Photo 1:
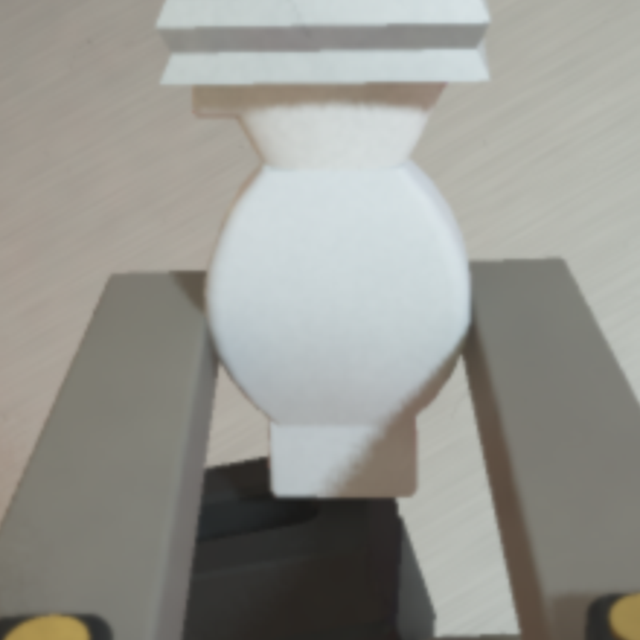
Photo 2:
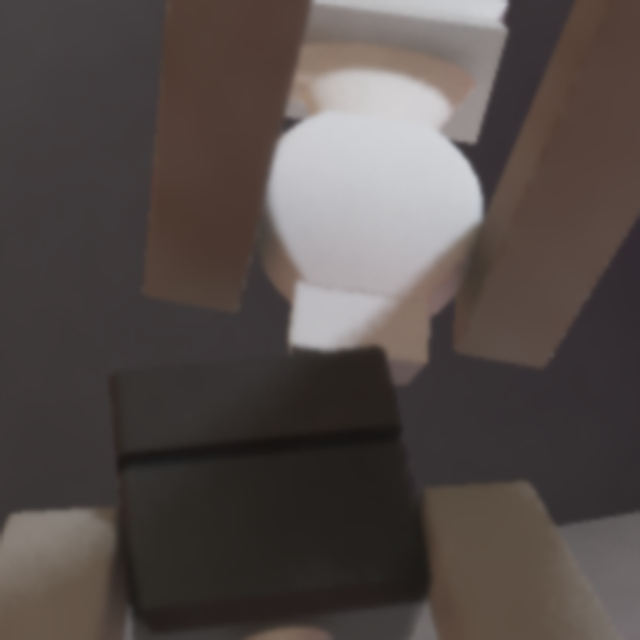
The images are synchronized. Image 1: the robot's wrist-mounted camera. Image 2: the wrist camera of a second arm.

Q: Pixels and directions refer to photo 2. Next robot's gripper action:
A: Swing the grasped fitting's back end 13 degrees left and 9 degrees towards the camera, pivoting on its tip. Twist it 3 degrees clockwise, as seen from its back end. Move the grasped fitting 11 mm left. Then slide it straight in.
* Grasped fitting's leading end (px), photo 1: (345, 484)
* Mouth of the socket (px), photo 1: (242, 510)
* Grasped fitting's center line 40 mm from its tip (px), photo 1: (330, 58)
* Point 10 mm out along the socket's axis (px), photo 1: (208, 424)
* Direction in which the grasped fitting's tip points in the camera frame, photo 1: [0.03, 0.95, 0.31]
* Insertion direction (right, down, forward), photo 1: [0.28, 0.88, 0.38]
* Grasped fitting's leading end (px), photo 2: (355, 366)
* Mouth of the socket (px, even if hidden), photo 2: (245, 398)
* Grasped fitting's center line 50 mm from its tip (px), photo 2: (383, 16)
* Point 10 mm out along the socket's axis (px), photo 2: (232, 307)
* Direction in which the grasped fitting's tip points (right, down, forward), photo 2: [-0.09, 0.78, -0.62]
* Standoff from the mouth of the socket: 2 mm
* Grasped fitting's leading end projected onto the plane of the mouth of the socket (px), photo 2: (358, 381)
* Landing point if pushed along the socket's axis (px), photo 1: (350, 498)
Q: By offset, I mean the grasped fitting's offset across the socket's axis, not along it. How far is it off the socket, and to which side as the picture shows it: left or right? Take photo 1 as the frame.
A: 10 mm to the right
